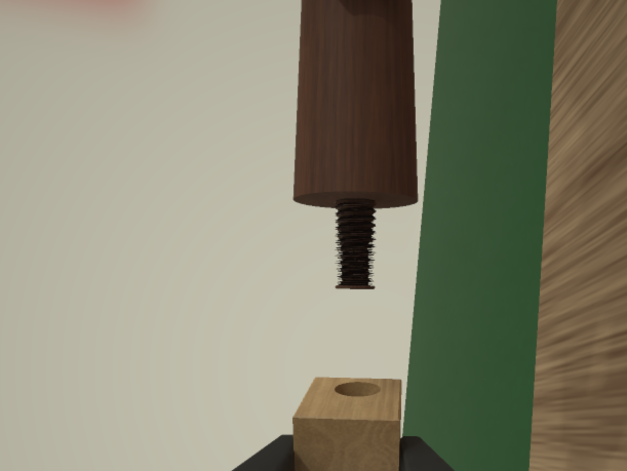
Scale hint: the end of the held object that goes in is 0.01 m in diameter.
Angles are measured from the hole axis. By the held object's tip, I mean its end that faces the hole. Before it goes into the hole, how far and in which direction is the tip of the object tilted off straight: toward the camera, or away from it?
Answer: 7° toward the camera

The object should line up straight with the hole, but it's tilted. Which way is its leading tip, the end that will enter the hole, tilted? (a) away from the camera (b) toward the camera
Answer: b

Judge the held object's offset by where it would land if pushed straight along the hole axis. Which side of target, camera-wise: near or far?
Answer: Far.
